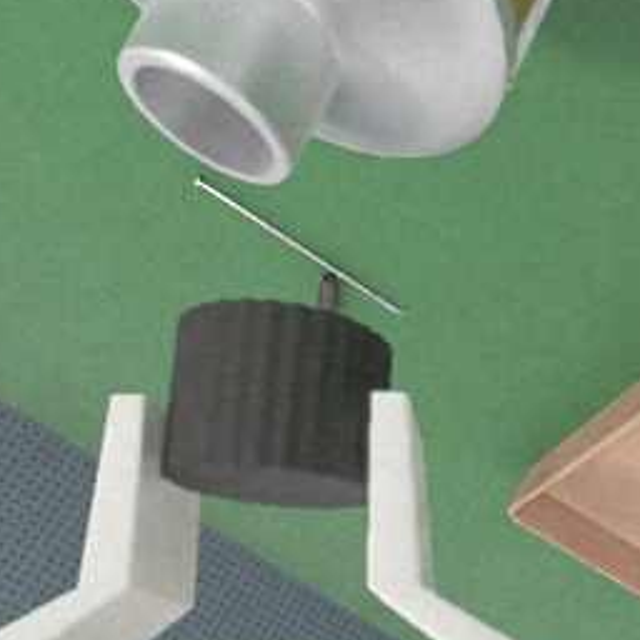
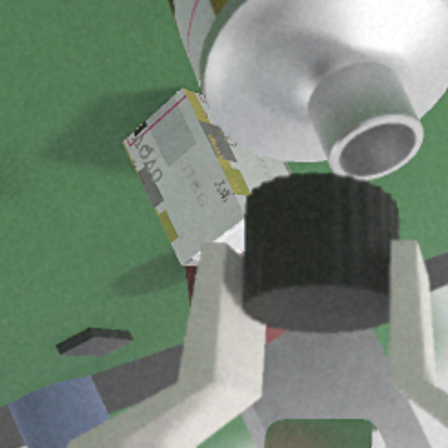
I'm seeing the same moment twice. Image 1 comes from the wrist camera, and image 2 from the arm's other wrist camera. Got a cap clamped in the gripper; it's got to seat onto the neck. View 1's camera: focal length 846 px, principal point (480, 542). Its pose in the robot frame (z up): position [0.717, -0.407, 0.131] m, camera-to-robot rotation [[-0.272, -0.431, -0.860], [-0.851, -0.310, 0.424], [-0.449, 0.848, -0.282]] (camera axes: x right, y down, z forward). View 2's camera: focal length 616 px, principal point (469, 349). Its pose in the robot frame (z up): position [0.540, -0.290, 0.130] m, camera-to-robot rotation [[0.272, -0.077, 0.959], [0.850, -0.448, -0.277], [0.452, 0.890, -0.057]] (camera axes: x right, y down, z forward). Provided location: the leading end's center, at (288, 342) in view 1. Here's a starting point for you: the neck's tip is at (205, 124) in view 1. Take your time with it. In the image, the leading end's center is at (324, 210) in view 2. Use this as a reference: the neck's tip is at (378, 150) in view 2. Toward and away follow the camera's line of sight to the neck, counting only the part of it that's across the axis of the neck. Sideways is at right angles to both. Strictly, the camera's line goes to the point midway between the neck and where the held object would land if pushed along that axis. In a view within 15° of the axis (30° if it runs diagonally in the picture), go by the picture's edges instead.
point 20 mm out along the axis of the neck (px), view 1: (126, 274)
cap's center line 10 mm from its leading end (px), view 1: (280, 418)
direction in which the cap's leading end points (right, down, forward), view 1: [0.06, -0.99, 0.14]
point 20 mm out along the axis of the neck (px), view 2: (414, 231)
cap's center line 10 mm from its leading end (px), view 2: (324, 262)
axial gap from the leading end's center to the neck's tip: 1.61 cm
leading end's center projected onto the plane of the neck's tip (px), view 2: (293, 137)
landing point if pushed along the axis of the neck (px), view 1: (341, 235)
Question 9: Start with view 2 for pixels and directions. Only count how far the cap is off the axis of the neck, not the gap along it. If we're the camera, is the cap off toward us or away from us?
toward us
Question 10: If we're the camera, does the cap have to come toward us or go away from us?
away from us
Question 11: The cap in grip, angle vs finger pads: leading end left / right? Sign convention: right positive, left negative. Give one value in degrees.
-3.9
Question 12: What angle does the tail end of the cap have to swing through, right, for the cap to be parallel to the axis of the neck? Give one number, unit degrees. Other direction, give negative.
19.8
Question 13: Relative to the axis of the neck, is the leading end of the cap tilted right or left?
right
